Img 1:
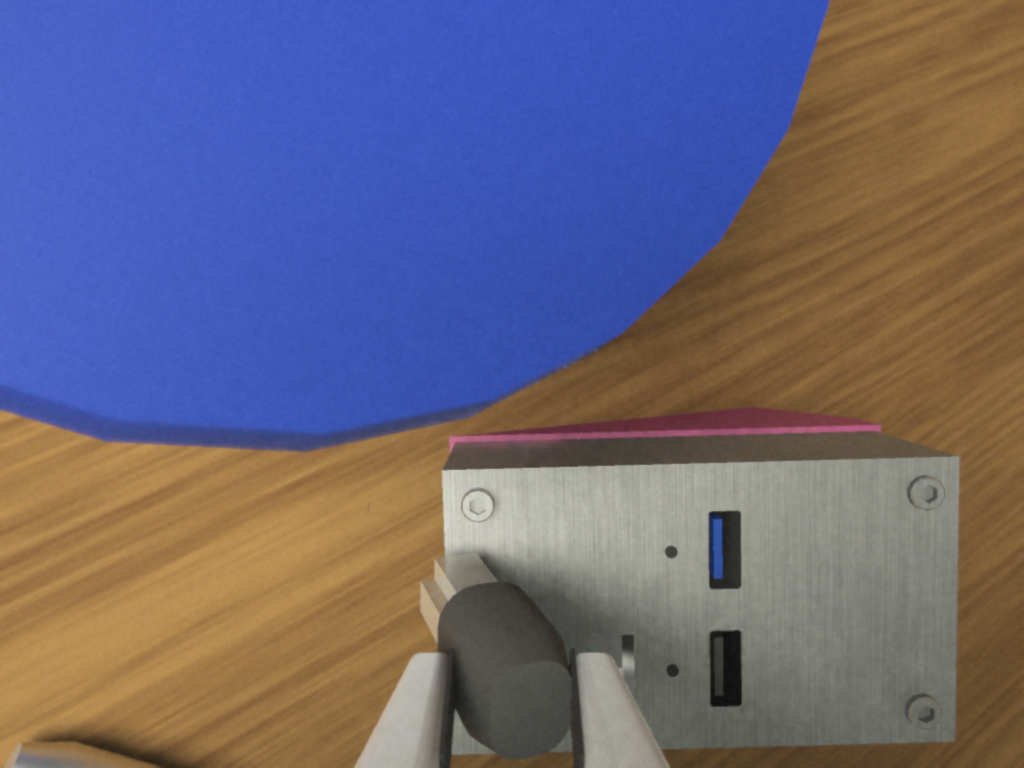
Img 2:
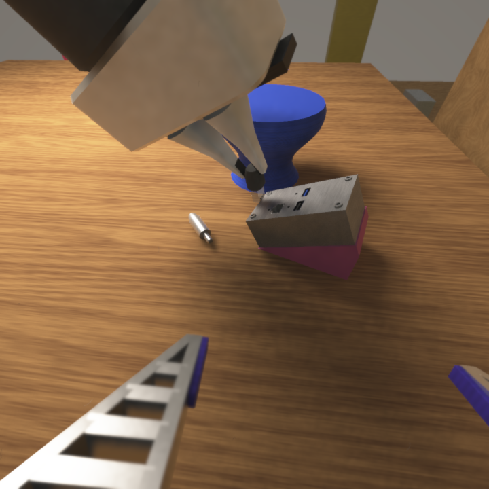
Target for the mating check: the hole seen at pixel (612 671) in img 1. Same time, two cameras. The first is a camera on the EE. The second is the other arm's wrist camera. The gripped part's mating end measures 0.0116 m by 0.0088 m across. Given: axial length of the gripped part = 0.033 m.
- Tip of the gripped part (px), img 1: (454, 590)
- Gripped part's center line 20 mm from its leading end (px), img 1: (496, 654)
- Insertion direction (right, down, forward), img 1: [0.00, -0.08, 1.00]
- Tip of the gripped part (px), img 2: (259, 198)
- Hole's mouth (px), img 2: (278, 208)
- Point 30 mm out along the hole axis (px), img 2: (263, 175)
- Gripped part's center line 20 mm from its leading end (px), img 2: (255, 180)
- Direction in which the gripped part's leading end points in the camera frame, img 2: [0.20, 0.62, 0.76]
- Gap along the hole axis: 4 mm
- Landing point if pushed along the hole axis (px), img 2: (260, 202)
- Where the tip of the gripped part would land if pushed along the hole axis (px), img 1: (456, 582)
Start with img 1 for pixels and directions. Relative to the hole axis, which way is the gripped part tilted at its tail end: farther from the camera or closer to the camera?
Farther
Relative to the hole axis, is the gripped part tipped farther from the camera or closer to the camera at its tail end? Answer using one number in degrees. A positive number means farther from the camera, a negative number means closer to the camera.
9
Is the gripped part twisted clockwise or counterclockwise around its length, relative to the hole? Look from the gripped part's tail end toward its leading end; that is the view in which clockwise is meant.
Clockwise
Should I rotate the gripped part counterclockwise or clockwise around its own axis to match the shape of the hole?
Counterclockwise
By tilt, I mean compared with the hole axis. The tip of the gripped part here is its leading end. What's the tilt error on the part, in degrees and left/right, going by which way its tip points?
19° left
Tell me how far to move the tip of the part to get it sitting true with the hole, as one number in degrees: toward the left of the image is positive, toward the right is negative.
-19°
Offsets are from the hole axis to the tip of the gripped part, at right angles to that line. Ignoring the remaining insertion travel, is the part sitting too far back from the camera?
No.
